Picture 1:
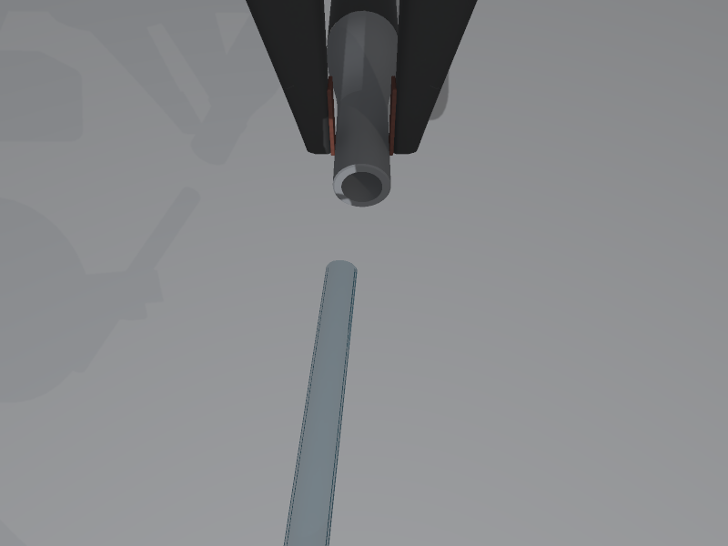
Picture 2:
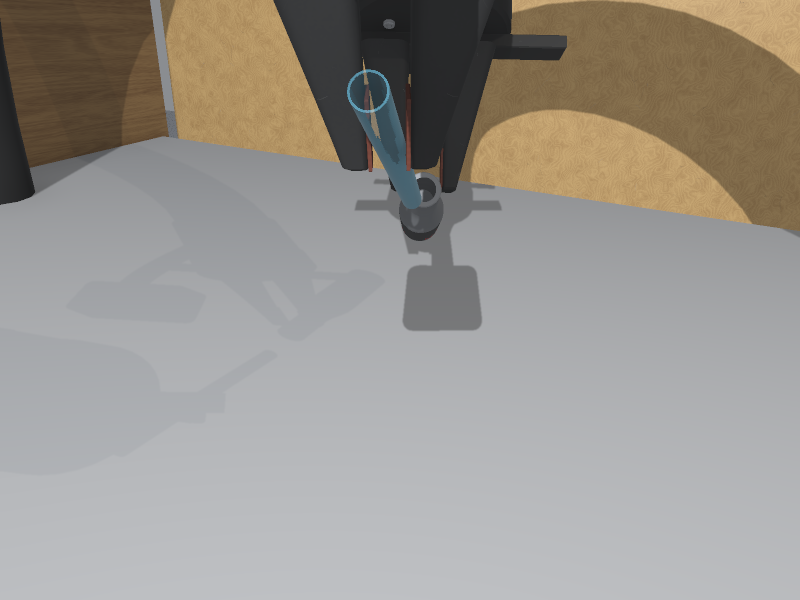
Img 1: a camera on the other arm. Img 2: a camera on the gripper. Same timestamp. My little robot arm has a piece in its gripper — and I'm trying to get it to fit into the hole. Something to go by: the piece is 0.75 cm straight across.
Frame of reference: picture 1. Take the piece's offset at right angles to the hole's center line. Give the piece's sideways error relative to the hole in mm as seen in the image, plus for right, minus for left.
-4.5 mm

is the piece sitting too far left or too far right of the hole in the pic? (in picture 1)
too far left

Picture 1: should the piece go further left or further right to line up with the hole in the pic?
further right

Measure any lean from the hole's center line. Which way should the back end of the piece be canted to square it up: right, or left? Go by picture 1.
It should be canted right.

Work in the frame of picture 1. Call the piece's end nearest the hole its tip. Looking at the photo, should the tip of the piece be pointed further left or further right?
It should be pointed further left.

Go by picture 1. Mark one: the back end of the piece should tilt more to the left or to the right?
right

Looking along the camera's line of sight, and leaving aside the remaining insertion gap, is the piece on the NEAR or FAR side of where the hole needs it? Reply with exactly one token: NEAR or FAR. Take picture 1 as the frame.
FAR
